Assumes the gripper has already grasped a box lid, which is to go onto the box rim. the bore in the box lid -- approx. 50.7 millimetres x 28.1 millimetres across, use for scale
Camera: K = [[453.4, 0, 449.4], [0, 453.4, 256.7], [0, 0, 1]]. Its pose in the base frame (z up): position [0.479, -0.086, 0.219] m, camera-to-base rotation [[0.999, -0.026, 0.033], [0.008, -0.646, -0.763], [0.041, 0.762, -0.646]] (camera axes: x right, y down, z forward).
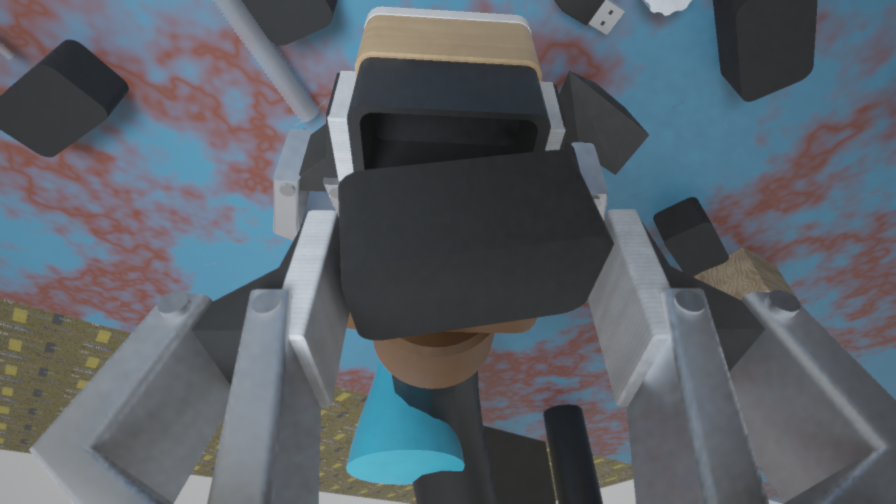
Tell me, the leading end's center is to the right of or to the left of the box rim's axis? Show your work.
Leading end at (457, 206), box rim at (447, 156)
Gap along the axis ≈ 16.8 mm
Pushed straight on, it lands at (456, 162)
Its miss has a component of 9.1 px to the right
Scale that way ≈ 3.84 px/mm
Offset = 9.1 / 3.84 = 2.4 mm
So: Right

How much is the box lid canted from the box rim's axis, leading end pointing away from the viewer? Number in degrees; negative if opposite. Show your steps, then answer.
Leading end at (457, 206)
20 mm back along its center line: (474, 276)
If it were straight, that would be at (459, 272)
The difference has a component of 5.4 px away from the viewer
At about 2.93 px/mm, that's 5.4 / 2.93 = 1.8 mm
Its back end leans asin(1.8 / 20) = 5° that way, so its leading end points toward the viewer
So: -5

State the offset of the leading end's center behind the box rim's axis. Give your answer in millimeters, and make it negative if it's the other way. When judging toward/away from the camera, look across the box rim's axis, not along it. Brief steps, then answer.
Leading end at (457, 206), box rim at (447, 156)
Gap along the axis ≈ 16.8 mm
Pushed straight on, it lands at (456, 162)
Its miss has a component of 6.0 px away from the viewer
Scale that way ≈ 3.11 px/mm
Offset = 6.0 / 3.11 = 1.9 mm
So: 1.9

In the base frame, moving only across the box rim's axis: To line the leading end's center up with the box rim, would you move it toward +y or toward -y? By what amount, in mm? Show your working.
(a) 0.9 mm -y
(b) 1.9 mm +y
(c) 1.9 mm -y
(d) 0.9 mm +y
Move to the right ≈ -2.4 mm, along [1.00, 0.02, 0.03]
Move away from the viewer ≈ -1.9 mm, along [0.02, -1.00, 0.00]
y: -2.4 × 0.02 + -1.9 × -1.0 = 1.9 mm
So: b

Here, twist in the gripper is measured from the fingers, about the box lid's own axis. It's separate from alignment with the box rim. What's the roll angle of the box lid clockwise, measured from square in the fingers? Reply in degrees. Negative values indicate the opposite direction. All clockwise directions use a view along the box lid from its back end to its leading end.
1

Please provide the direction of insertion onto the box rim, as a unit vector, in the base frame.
[0.03, 0.00, -1.00]

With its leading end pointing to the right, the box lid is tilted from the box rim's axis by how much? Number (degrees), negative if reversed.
-9

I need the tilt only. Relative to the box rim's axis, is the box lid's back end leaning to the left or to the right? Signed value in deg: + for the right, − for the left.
9

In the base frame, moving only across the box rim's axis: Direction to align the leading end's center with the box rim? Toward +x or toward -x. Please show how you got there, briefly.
Move to the right ≈ -2.4 mm, along [1.00, 0.02, 0.03]
Move away from the viewer ≈ -1.9 mm, along [0.02, -1.00, 0.00]
x: -2.4 × 1.0 + -1.9 × 0.02 = -2.4 mm
So: -x

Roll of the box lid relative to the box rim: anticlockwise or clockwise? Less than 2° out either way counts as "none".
Anticlockwise

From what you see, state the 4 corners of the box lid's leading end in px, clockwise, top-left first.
(332, 172), (579, 146), (552, 232), (355, 257)

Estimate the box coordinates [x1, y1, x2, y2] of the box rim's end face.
[344, 104, 554, 199]

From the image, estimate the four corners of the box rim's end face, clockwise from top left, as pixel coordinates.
(344, 104), (554, 115), (532, 199), (355, 192)

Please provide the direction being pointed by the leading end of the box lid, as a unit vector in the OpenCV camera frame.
[-0.17, -0.81, 0.57]

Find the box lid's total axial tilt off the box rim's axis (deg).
11
